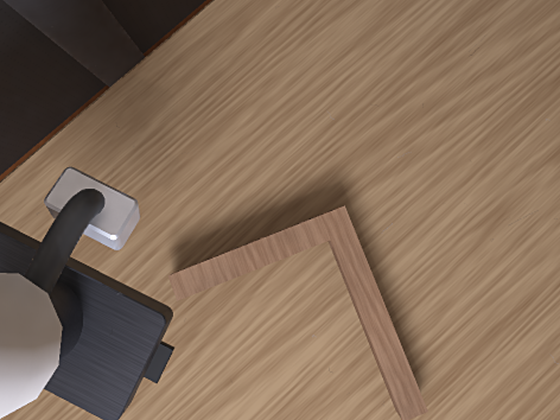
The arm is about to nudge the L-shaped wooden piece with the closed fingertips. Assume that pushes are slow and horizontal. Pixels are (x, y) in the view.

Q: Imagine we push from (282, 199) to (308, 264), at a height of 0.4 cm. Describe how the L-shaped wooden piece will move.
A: It slides along with almost no turn.
